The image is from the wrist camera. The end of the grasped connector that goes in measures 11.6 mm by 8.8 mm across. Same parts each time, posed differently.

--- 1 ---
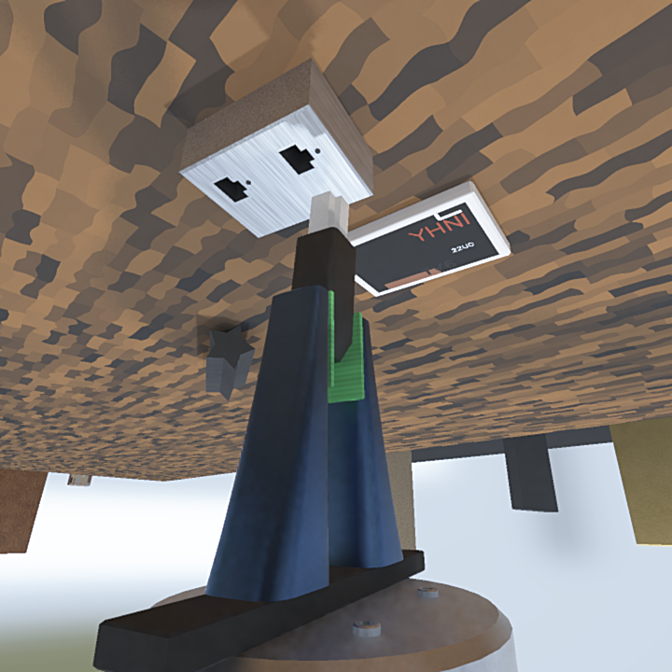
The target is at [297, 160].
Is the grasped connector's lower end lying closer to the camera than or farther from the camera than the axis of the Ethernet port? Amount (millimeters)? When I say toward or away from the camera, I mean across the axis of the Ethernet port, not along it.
6 mm closer
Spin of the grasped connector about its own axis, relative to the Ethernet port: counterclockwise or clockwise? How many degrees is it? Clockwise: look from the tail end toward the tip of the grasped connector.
0.8 degrees clockwise
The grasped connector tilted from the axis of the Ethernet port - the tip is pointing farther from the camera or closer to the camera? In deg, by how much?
0.8 degrees closer
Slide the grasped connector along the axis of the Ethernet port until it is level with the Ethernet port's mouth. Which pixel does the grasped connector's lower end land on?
[331, 149]
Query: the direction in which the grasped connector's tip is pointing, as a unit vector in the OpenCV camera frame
[0.06, -0.92, 0.39]

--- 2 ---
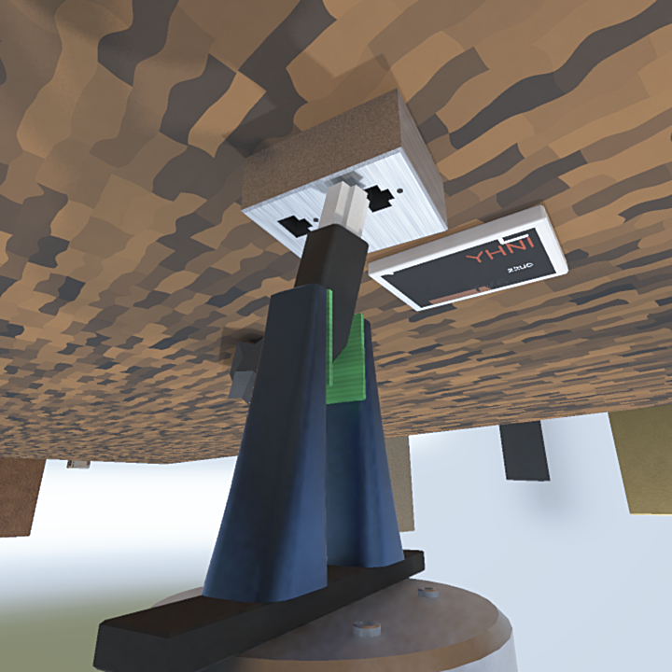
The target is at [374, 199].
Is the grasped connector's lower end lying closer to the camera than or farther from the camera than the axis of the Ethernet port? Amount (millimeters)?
7 mm closer
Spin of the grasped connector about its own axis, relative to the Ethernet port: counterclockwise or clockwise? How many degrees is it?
17.8 degrees counterclockwise
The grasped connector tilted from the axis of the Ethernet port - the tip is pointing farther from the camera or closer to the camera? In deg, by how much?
5.8 degrees closer
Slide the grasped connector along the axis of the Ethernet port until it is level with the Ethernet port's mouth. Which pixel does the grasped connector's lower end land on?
[349, 186]
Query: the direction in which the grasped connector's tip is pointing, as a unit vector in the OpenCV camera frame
[0.22, -0.95, 0.22]

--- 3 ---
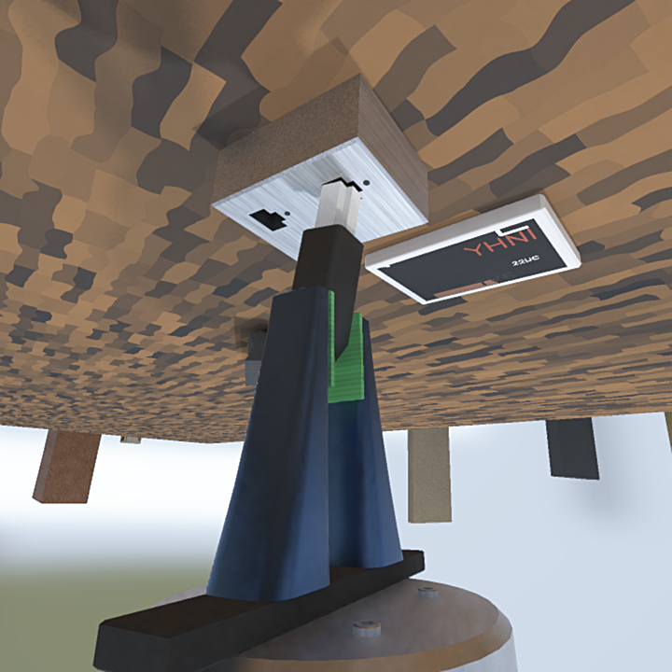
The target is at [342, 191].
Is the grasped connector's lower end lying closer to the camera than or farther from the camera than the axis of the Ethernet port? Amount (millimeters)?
0 mm
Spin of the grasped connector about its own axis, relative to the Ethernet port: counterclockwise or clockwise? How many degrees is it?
2.8 degrees clockwise
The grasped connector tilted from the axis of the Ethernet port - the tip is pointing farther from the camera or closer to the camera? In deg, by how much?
4.2 degrees closer
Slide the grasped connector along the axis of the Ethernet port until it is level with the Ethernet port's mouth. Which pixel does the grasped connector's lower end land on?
[341, 191]
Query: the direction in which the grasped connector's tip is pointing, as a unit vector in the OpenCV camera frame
[0.16, -0.96, 0.24]

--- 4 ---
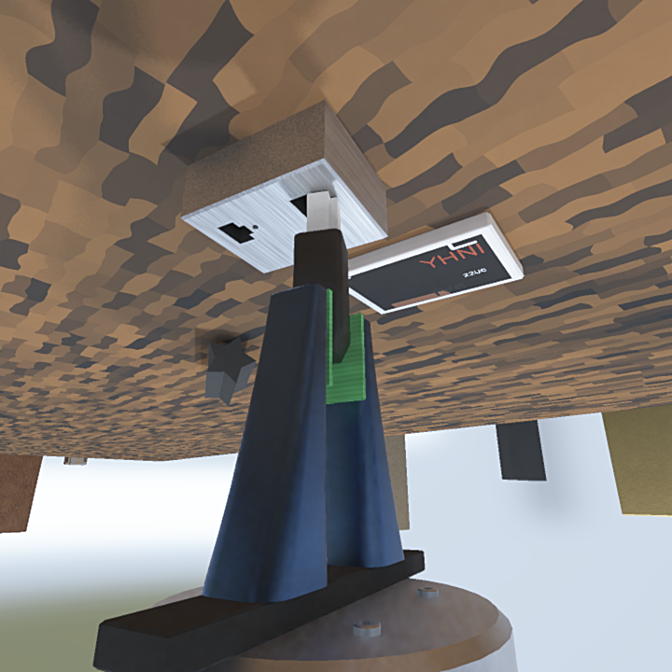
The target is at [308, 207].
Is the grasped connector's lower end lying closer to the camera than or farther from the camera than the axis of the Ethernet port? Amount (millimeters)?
3 mm closer
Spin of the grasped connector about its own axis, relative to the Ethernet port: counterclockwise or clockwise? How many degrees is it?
18.4 degrees clockwise
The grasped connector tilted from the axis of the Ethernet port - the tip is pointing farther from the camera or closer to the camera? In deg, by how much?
3.2 degrees farther
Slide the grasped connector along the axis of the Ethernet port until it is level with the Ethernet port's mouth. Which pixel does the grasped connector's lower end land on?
[321, 201]
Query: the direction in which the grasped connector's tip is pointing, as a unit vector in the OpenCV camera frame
[-0.01, -0.92, 0.39]

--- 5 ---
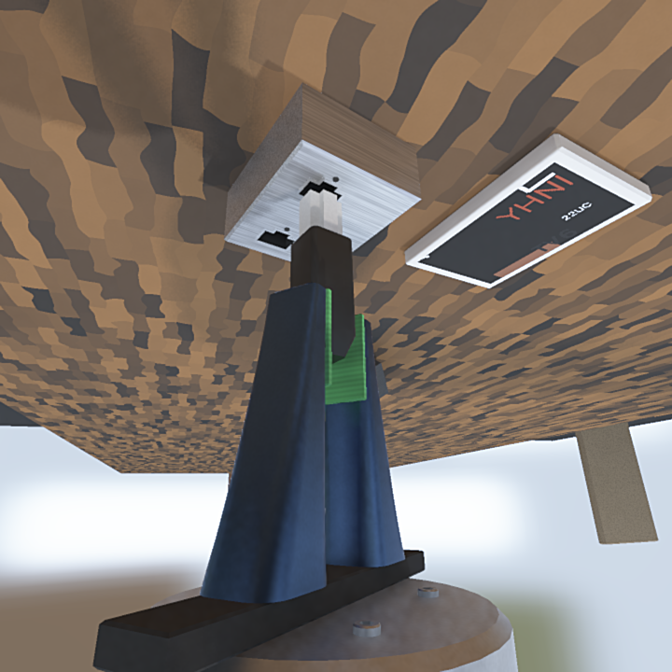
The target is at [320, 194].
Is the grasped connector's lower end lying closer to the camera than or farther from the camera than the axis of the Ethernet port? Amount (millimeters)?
0 mm
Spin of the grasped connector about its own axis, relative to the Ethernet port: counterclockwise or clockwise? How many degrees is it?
0.0 degrees
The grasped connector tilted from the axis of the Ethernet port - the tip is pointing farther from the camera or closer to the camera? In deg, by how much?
0.0 degrees
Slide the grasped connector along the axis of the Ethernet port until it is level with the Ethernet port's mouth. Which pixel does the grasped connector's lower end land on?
[320, 194]
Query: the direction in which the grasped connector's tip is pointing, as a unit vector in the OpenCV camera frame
[-0.02, -0.93, 0.36]

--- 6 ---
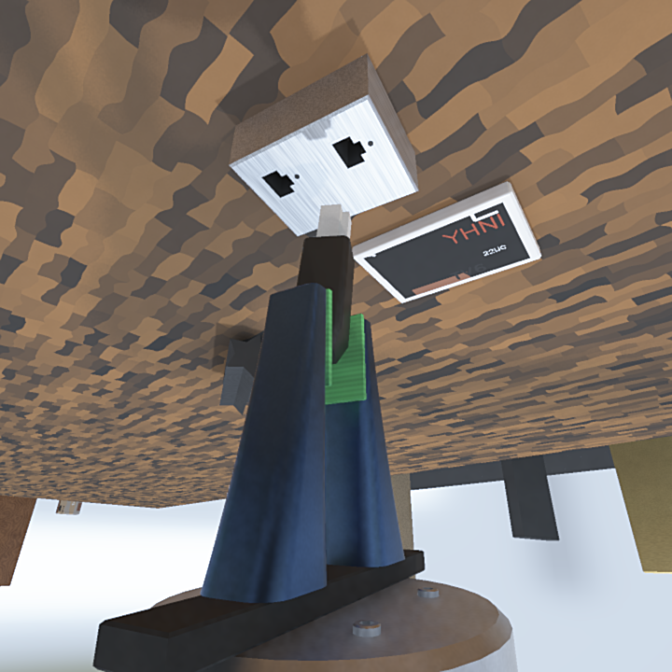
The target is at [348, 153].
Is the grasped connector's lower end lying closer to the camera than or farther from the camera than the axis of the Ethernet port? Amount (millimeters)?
2 mm farther
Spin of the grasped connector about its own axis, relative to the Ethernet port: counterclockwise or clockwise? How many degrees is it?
19.8 degrees clockwise
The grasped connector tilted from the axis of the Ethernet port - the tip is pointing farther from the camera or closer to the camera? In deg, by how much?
4.4 degrees farther
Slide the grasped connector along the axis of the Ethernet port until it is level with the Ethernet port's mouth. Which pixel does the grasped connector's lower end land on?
[335, 158]
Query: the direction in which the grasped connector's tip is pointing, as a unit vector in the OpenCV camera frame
[0.08, -0.85, 0.52]

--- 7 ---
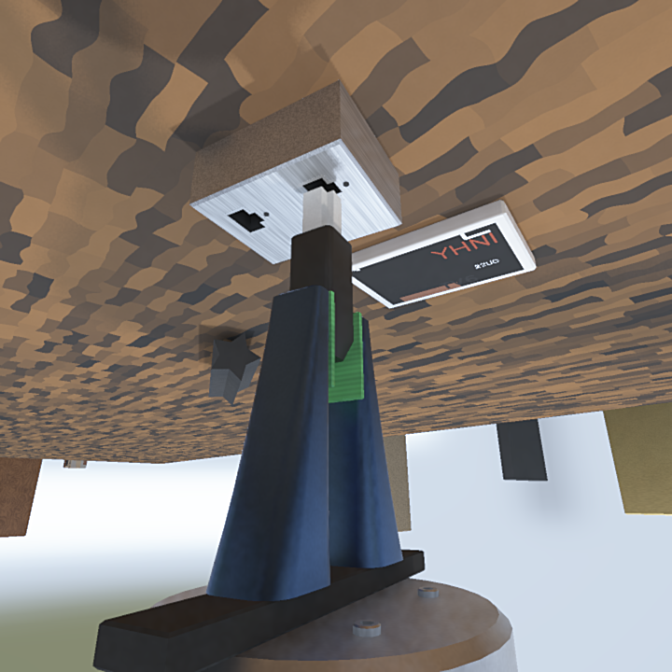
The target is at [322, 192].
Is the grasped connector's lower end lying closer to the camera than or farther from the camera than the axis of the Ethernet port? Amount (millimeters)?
0 mm
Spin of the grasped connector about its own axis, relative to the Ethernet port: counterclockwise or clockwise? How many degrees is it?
0.0 degrees
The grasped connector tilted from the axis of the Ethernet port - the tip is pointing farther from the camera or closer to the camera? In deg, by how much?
0.0 degrees
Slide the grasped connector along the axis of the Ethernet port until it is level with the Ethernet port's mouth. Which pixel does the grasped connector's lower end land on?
[322, 192]
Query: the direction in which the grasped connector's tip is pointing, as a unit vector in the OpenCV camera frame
[-0.01, -0.94, 0.34]
